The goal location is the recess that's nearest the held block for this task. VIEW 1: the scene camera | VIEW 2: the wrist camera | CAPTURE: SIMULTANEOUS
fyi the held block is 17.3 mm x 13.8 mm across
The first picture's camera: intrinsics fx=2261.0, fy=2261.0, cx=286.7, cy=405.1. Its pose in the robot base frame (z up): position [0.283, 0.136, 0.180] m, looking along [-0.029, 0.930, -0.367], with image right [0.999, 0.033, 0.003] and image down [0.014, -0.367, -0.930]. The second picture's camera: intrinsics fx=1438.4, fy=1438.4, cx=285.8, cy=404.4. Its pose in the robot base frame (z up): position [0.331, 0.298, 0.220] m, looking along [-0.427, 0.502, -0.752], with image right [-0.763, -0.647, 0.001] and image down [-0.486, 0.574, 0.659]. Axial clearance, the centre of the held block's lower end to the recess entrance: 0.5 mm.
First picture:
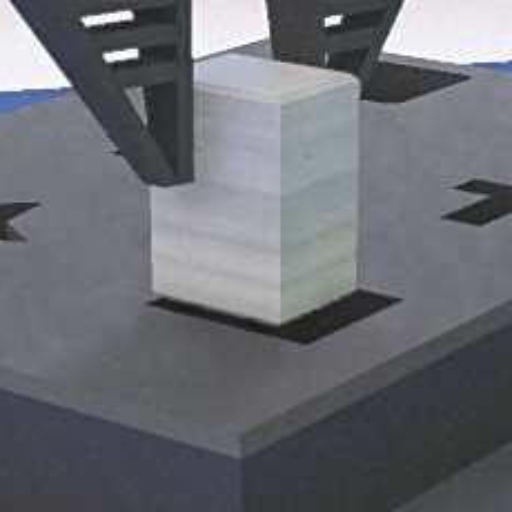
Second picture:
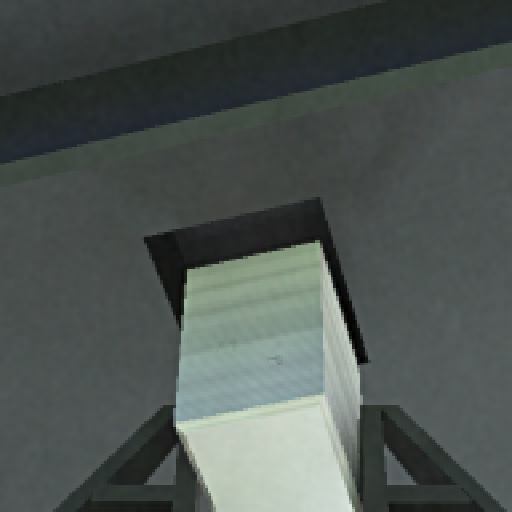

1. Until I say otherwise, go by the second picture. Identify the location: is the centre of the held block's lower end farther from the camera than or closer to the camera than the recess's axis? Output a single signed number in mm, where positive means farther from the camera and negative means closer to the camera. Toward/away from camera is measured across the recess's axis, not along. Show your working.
The second picture: leading end at [275, 317], recess at [260, 302]
The first picture: leading end at [254, 297], recess at [275, 301]
Let g be the gap along the axis, d the offset away from the second picture's camera, and s the offset to the right in the second picture
s ≈ 1.6 mm
In the second picture it looks 1.5 mm out along the axis: 0.6 g + 0.8 d - 0.01 s = 1.5
In the first picture it looks 0.5 mm out along the axis: 0.95 g + 0.26 d - 0.2 s = 0.5
Solving: g = 0.4 mm, d = 1.6 mm
So: 1.6
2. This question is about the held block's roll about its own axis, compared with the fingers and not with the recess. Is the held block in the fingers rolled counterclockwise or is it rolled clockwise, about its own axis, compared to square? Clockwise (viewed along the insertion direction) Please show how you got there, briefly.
Across its leading end, its midline runs from [219, 329] to [332, 304]
Square in the fingers, that would run from [216, 316] to [334, 317]
So it's rolled about 15° counterclockwise
So: Counterclockwise
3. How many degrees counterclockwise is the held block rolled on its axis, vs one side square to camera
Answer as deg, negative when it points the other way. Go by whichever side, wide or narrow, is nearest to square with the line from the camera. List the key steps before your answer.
Across its leading end, its midline runs from [219, 329] to [332, 304]
Square to the camera, that would run from [216, 316] to [334, 317]
So it's rolled about 16° counterclockwise
So: 16
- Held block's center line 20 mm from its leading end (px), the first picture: [254, 117]
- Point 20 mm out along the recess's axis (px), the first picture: [275, 122]
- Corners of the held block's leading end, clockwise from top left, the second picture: [196, 270], [314, 244], [350, 361], [240, 384]
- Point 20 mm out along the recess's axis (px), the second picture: [257, 431]
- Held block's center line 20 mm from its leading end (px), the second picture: [274, 447]
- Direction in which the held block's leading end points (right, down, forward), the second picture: [0.00, -0.66, 0.75]
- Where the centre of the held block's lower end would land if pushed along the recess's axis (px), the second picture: [275, 314]
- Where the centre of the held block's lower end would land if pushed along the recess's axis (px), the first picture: [254, 301]
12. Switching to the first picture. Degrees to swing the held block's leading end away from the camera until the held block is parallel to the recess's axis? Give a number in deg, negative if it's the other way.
0
